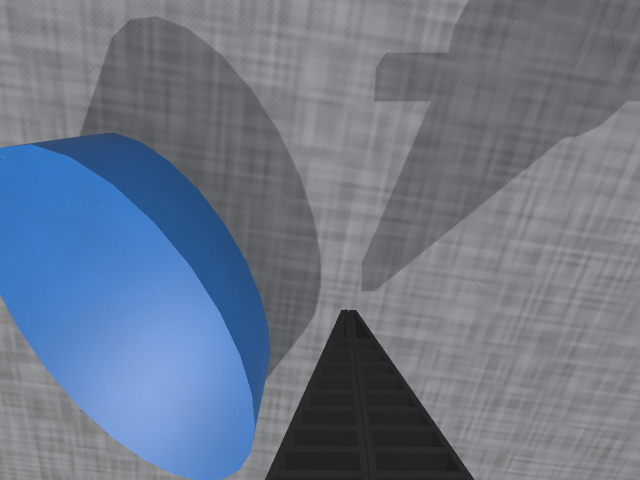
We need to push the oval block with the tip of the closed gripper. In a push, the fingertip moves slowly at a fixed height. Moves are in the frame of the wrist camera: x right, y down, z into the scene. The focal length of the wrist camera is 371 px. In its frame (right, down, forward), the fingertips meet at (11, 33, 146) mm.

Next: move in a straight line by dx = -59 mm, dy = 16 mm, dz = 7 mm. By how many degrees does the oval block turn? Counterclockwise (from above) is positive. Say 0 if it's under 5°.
-25

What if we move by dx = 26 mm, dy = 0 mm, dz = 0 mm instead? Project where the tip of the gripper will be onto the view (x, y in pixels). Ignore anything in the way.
(415, 324)
